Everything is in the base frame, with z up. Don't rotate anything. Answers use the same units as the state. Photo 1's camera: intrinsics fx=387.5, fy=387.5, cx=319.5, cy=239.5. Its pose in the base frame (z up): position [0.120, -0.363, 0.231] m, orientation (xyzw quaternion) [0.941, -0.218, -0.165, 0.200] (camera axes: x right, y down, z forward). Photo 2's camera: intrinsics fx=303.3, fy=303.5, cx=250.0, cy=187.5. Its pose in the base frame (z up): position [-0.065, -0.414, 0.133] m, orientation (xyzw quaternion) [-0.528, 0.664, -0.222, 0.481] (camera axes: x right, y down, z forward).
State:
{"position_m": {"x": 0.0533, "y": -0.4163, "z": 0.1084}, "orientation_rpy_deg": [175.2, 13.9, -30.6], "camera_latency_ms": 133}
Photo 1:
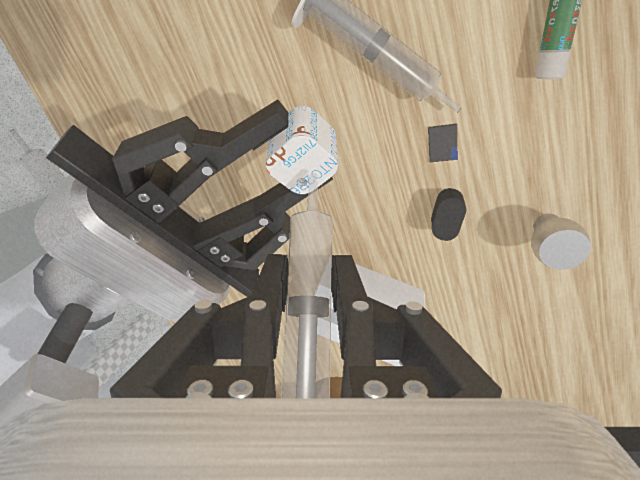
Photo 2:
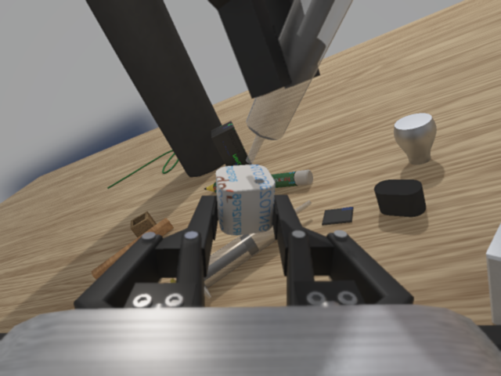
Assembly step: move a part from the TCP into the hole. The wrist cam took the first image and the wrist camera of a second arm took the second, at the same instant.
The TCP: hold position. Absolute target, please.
{"x": 0.0533, "y": -0.4163, "z": 0.1084}
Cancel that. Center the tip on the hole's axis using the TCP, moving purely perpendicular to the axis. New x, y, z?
{"x": 0.0445, "y": -0.4206, "z": 0.1066}
